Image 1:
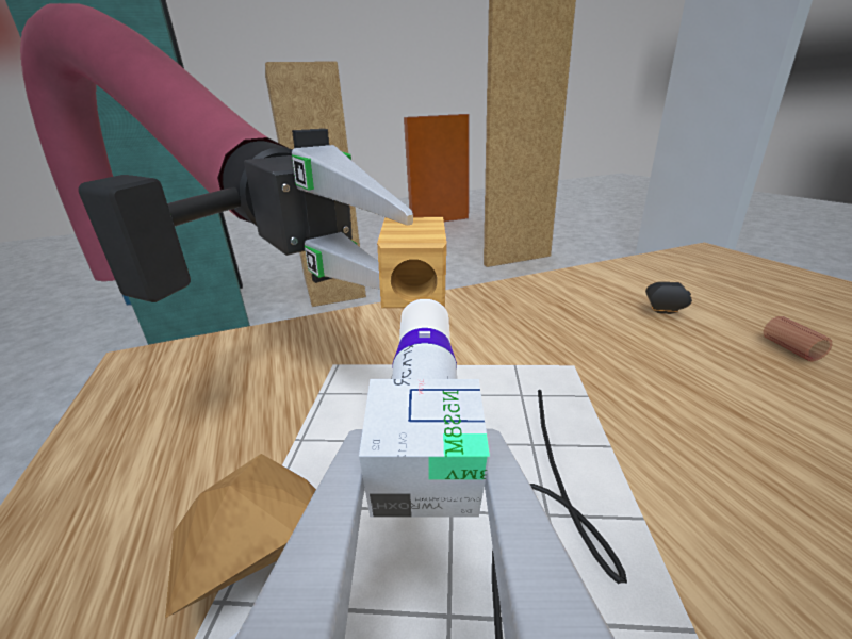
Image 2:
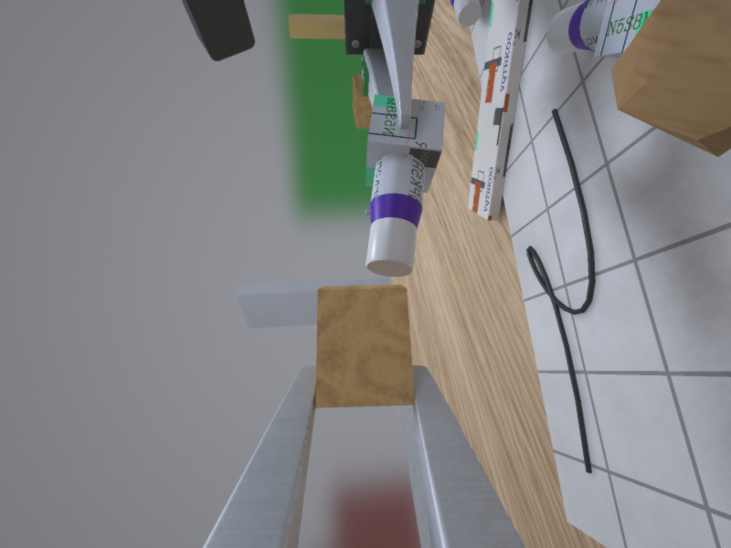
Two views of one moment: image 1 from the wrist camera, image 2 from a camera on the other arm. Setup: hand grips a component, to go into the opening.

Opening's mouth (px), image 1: (413, 281)
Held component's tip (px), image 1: (424, 317)
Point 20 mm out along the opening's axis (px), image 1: (412, 301)
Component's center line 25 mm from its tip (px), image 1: (424, 358)
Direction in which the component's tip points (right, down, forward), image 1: [0.00, -0.62, 0.78]
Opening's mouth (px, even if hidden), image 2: (364, 295)
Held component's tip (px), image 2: (389, 268)
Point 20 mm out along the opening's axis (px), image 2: (363, 249)
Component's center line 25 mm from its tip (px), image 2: (395, 217)
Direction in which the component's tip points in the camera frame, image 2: [-0.13, 0.93, -0.33]
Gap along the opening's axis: 13 mm
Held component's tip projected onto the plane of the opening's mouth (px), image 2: (391, 298)
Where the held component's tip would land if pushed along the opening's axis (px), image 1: (424, 303)

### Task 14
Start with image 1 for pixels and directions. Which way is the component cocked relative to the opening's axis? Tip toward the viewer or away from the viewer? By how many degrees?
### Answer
9° toward

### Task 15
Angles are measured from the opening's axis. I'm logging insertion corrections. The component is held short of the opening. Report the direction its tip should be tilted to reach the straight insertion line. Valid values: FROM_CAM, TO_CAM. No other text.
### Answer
FROM_CAM

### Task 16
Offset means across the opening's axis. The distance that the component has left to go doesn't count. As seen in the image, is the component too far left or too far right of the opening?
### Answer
Too far right

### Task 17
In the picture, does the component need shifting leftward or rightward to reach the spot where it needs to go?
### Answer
It needs shifting leftward.

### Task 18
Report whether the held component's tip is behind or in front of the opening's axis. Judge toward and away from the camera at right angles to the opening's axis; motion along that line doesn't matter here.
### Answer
Behind

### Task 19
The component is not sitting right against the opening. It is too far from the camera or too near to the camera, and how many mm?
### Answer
Too far from the camera, by 11 mm.
